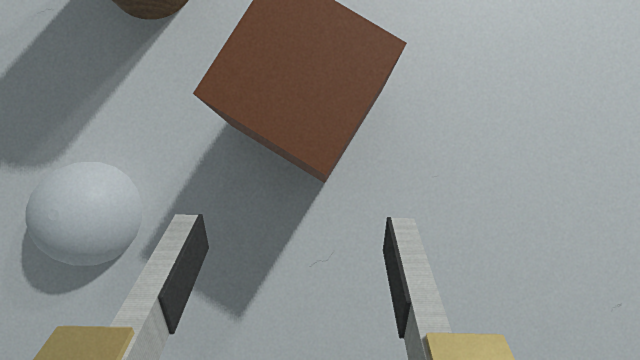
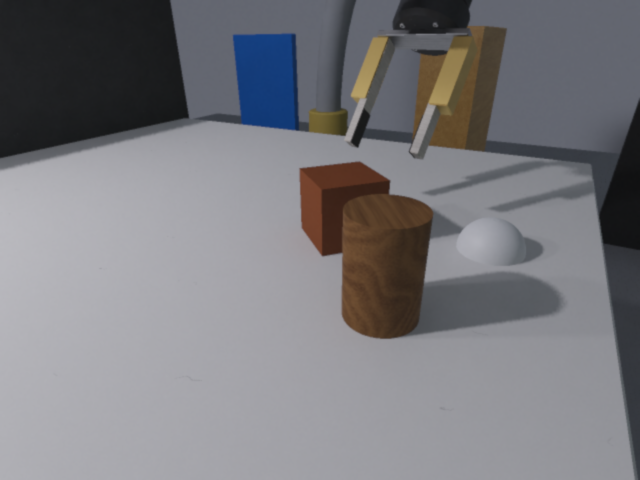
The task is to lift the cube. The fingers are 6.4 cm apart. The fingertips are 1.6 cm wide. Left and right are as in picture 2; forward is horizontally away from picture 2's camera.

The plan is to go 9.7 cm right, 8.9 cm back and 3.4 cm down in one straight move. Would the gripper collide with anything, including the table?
No.
